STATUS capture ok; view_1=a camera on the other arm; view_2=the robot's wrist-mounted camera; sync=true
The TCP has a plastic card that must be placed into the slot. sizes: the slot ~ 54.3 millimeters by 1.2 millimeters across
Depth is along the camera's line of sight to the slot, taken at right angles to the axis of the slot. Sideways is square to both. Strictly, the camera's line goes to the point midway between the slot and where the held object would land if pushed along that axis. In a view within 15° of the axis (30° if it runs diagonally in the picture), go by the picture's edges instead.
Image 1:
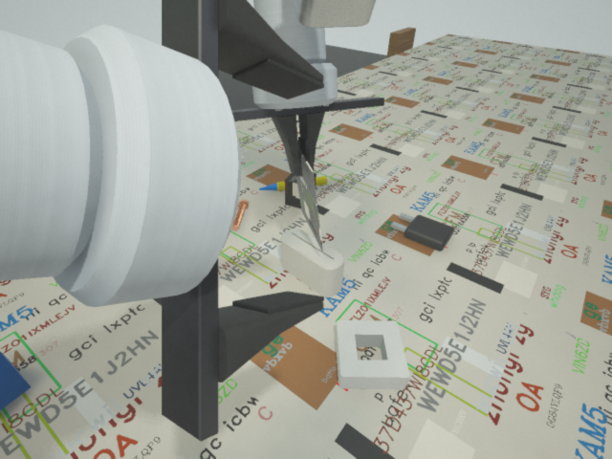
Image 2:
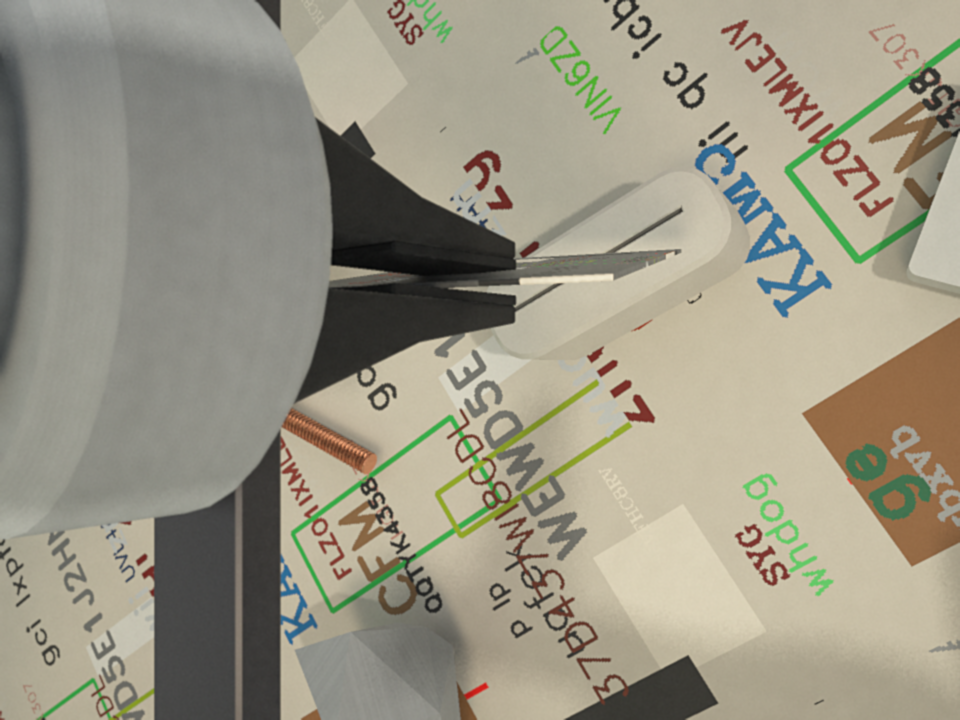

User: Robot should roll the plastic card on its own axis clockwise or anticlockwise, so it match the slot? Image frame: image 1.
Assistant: anticlockwise

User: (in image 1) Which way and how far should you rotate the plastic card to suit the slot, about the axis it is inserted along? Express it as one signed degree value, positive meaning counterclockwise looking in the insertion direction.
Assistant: +27.6°

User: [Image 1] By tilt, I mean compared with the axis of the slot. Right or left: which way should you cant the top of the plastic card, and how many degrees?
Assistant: Right, 7.2 degrees

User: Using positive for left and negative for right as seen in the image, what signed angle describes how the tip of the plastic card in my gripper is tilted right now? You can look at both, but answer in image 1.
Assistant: -7.2°

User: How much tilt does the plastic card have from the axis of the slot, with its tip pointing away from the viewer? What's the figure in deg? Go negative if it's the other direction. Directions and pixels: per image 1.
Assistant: 8.8

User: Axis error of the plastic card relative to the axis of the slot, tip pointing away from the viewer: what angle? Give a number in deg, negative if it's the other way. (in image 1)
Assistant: 8.8

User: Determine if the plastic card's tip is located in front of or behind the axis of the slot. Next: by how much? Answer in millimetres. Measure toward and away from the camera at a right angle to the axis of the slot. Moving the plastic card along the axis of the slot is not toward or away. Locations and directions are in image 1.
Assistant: in front, 0.1 mm
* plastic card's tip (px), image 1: (311, 230)
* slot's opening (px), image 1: (311, 244)
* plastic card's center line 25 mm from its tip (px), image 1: (309, 210)
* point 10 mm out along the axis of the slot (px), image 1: (311, 236)
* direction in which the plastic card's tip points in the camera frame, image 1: [0.11, 0.69, 0.72]
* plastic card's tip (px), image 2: (566, 257)
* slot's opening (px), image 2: (588, 265)
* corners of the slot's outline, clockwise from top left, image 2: (505, 312), (676, 209), (679, 213), (507, 316)
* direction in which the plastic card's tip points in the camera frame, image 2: [0.34, -0.17, 0.93]
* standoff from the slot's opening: 17.1 mm
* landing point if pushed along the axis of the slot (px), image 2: (588, 265)
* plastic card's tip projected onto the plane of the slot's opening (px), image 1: (311, 245)
